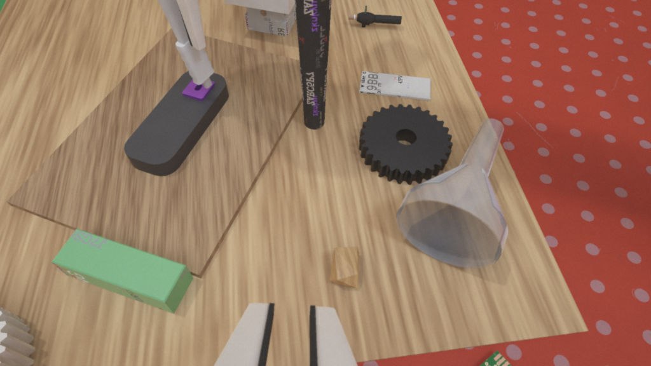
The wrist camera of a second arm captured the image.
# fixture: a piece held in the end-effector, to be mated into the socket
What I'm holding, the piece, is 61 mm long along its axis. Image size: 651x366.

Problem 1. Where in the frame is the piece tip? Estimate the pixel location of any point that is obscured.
[208, 85]
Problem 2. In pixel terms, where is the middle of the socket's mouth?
[198, 87]
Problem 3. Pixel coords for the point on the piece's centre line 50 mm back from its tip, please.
[173, 11]
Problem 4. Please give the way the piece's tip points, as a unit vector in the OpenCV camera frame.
[0.11, 0.52, 0.85]
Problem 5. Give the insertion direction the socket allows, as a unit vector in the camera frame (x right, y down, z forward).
[-0.01, 0.57, 0.82]
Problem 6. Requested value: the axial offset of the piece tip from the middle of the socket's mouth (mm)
3.5 mm
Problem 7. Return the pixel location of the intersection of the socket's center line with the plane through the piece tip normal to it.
[197, 82]
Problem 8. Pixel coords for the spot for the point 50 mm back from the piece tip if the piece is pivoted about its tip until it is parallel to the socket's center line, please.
[186, 7]
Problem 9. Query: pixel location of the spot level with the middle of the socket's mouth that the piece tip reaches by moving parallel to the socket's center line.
[209, 90]
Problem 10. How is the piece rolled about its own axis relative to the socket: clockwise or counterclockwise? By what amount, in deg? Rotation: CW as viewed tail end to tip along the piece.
Unclear from this view: somewhere between 39° clockwise and 0°. A closer look or another angle would help.
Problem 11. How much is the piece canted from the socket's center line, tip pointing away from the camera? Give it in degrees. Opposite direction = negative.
1
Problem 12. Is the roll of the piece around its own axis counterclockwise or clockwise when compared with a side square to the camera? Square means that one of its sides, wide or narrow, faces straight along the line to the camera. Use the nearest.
Counterclockwise
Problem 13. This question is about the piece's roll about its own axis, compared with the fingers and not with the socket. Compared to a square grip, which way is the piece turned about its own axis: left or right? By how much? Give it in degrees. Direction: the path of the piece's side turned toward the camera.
Unclear from this view: probably between 3° left and 36° right. I'd look again from closer, or from another side.
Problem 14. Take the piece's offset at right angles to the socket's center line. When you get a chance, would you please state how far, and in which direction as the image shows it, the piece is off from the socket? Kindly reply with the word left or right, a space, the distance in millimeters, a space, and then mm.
right 5.7 mm
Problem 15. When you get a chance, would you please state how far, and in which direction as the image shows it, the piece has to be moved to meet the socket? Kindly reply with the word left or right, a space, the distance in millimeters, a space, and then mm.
left 5.7 mm
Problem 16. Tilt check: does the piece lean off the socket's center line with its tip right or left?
Right
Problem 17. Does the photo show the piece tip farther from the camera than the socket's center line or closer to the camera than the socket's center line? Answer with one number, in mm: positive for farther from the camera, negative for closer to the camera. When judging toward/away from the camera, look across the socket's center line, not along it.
-4.3
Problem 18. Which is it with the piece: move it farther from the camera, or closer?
Move it farther from the camera, 4.3 mm.
